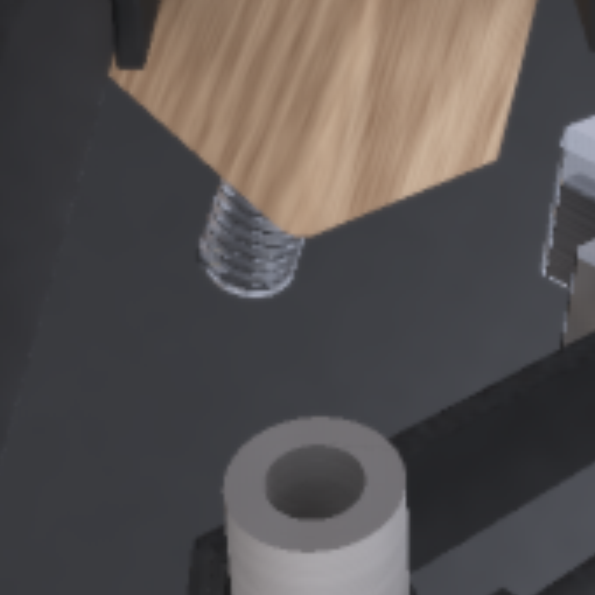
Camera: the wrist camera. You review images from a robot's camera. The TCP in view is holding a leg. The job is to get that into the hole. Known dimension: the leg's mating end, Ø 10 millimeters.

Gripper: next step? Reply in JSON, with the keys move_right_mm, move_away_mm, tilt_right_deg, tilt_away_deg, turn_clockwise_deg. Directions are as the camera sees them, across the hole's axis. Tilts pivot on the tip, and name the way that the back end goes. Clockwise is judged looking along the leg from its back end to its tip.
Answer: {"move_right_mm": 5.9, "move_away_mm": 1.0, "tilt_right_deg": -19, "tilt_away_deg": 1, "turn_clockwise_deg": 0}
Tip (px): (243,266)
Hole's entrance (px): (314,481)
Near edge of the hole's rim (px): (317,520)
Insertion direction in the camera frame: [0.02, 0.90, 0.44]
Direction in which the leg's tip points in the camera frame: [-0.30, 0.86, 0.41]
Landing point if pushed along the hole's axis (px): (260,493)
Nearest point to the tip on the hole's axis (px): (301,254)
